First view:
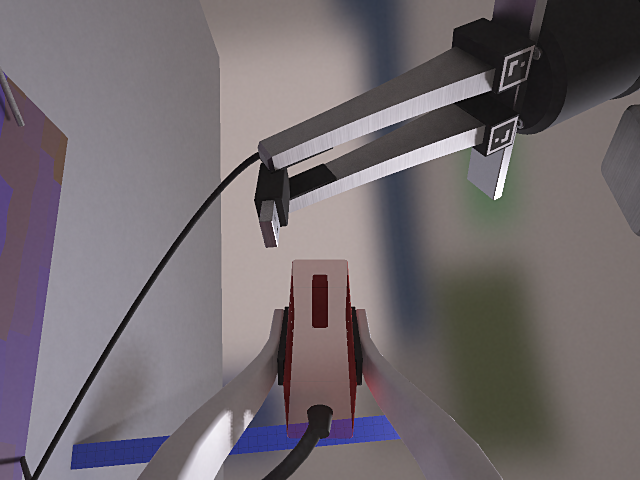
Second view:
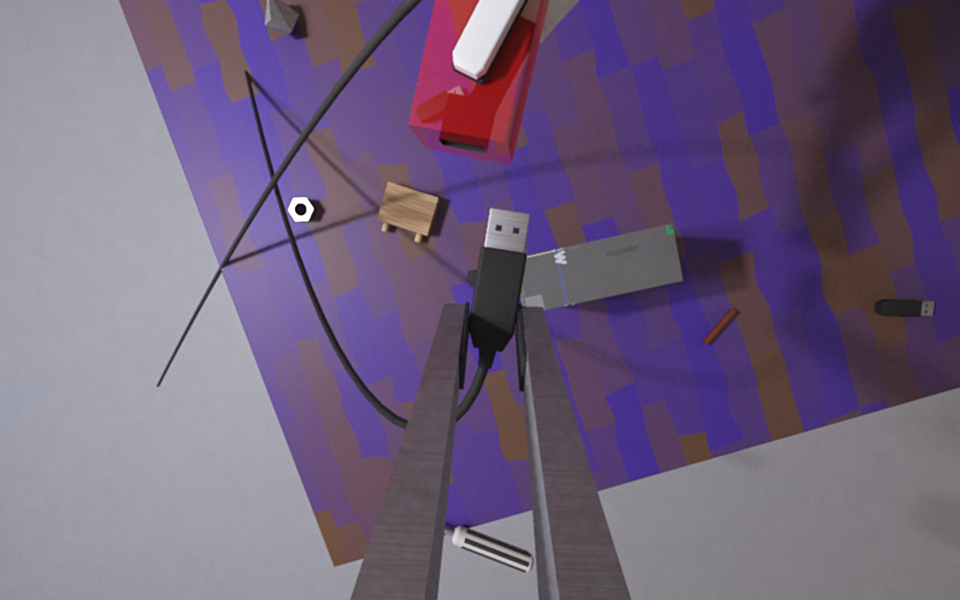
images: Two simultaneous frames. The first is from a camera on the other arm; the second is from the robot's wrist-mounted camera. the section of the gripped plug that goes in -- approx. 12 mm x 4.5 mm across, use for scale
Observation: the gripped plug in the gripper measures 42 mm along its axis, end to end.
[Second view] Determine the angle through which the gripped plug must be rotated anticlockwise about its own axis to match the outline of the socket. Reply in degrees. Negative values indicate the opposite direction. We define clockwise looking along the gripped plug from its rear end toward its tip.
6
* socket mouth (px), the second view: x=462, y=146
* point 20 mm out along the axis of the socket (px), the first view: x=319, y=252
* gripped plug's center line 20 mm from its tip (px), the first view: x=272, y=200
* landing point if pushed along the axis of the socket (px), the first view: x=265, y=255
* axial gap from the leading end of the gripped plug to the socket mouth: 1.1 cm

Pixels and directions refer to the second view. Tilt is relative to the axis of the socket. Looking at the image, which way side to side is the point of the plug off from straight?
Left

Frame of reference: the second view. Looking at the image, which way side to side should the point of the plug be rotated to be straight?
Right
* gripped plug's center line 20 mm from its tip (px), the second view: x=499, y=276
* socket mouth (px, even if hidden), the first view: x=319, y=288
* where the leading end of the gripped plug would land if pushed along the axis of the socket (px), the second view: x=518, y=174
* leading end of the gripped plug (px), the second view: x=510, y=211
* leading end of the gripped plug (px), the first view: x=268, y=234

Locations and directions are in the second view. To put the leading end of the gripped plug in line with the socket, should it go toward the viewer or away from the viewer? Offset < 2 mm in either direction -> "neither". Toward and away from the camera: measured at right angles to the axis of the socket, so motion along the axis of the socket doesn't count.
toward

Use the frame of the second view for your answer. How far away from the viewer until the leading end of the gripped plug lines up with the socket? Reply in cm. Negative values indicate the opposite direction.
-1.5
